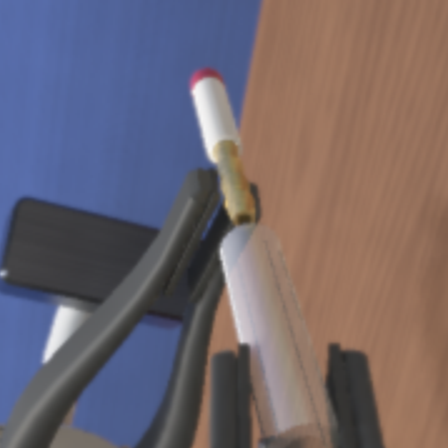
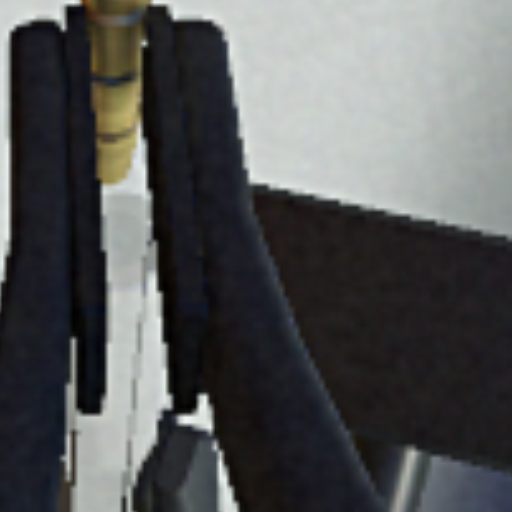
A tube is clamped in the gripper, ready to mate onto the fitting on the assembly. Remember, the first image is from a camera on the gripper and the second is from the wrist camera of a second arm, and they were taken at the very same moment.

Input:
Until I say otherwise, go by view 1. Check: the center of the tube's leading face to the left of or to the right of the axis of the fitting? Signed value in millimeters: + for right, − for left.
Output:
0

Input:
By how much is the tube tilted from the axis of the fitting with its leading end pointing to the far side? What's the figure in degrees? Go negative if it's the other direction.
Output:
0

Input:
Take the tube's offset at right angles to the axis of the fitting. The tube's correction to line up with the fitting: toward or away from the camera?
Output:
Away

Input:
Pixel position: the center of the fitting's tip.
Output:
[244, 219]

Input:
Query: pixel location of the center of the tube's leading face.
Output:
[250, 247]

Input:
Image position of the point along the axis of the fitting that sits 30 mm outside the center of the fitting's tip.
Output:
[274, 332]

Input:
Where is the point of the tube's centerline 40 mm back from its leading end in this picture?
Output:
[298, 427]

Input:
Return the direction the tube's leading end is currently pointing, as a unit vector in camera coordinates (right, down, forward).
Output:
[-0.15, -0.59, 0.79]

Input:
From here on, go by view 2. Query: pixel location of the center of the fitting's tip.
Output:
[104, 165]

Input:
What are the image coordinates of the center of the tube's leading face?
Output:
[116, 238]

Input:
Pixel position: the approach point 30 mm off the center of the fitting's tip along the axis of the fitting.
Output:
[90, 388]

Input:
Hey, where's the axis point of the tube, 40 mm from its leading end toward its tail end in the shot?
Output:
[97, 498]

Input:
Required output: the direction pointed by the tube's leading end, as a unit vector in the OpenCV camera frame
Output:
[0.01, -0.71, -0.70]

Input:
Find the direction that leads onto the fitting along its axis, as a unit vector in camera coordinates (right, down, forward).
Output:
[0.01, -0.71, -0.70]

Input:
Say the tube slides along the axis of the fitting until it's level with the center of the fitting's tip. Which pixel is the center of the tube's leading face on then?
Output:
[122, 148]

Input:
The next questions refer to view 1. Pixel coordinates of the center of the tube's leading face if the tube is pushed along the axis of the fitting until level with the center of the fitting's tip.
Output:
[240, 210]

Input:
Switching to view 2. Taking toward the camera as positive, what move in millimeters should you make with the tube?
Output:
2 mm

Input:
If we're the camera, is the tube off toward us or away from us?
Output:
away from us

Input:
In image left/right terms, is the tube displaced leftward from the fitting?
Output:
No
